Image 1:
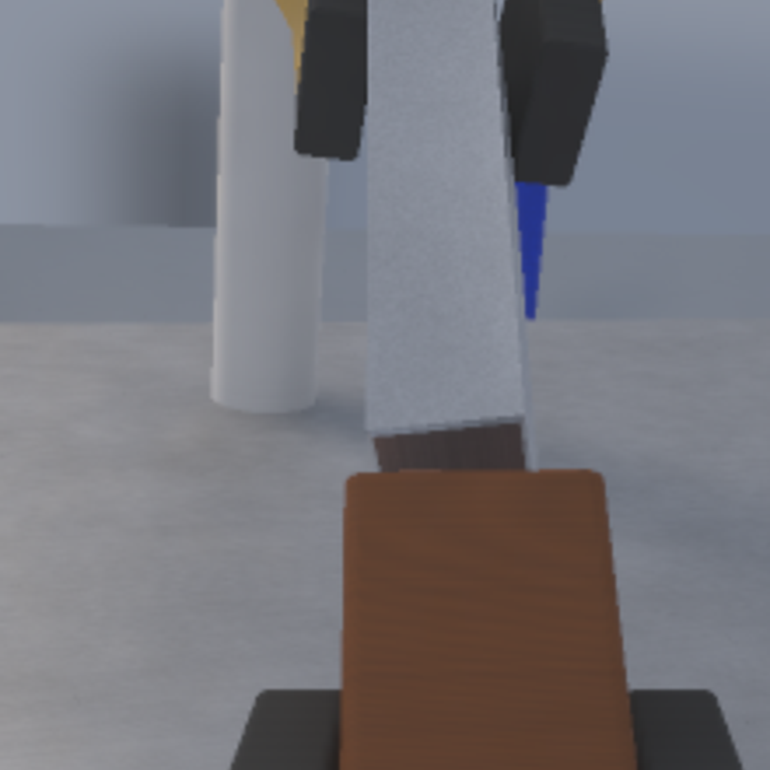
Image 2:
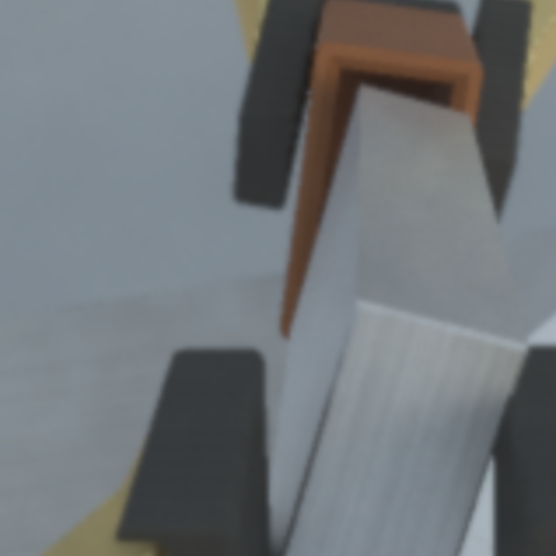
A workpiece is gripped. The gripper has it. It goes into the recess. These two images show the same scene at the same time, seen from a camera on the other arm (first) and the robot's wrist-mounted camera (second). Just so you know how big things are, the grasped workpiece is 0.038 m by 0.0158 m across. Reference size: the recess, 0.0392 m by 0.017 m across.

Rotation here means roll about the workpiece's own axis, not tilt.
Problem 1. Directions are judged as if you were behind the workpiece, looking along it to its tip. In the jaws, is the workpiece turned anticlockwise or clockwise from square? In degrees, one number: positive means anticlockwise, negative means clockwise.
-17
